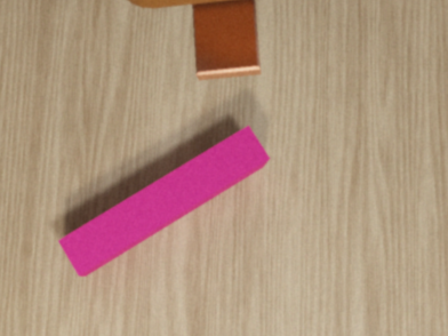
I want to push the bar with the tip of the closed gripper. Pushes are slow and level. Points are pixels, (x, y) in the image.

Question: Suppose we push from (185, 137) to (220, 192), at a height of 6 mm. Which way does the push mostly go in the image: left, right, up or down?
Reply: down

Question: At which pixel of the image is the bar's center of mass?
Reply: (165, 202)

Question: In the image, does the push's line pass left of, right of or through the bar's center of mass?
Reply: Right of it

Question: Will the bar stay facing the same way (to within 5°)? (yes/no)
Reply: no
